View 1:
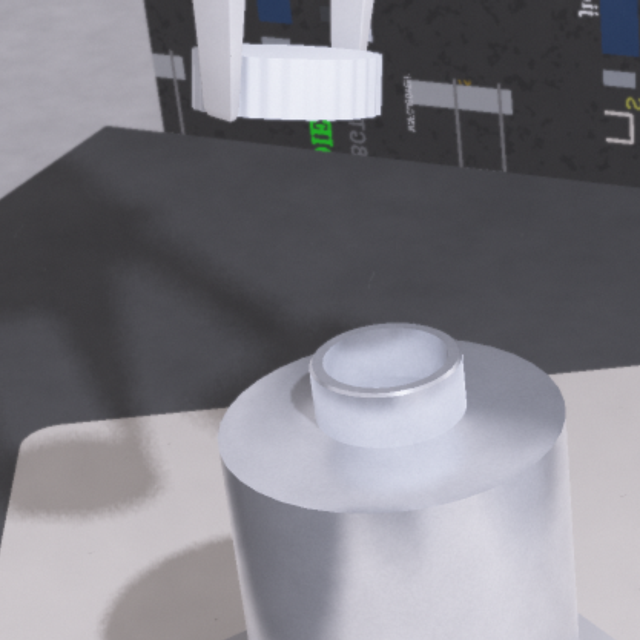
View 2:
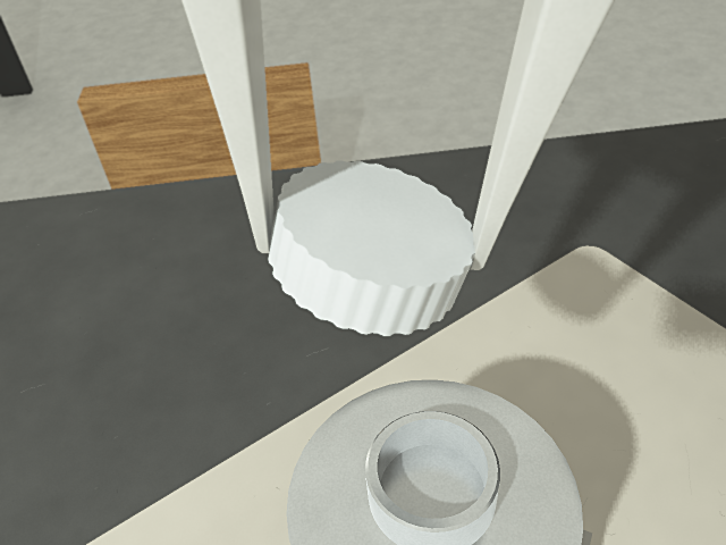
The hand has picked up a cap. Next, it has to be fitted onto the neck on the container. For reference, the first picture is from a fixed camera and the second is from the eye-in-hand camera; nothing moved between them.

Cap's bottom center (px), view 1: (286,109)
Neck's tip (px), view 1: (385,357)
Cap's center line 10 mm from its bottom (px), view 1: (287,65)
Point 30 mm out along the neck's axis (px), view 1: (373,247)
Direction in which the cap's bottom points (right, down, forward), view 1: [-0.05, 0.97, 0.24]
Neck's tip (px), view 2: (432,465)
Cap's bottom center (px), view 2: (364,264)
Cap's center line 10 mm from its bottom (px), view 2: (375,229)
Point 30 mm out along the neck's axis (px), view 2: (433,403)
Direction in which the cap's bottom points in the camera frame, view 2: [-0.24, 0.74, 0.63]
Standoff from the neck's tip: 69.6 mm
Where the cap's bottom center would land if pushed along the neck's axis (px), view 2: (378,438)
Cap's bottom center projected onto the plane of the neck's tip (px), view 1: (320,376)

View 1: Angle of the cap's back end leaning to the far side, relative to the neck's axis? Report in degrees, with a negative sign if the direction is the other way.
16

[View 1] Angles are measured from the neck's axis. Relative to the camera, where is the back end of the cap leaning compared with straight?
Away from the camera

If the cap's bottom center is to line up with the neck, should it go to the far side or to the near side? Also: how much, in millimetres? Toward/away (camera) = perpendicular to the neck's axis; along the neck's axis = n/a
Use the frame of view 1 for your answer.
Far side, 6.4 mm

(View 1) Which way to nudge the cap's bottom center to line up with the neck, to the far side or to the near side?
Far side

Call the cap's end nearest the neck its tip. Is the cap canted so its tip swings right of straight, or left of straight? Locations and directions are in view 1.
Left

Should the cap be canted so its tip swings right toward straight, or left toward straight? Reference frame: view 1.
Right

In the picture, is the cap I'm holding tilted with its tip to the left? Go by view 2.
Yes
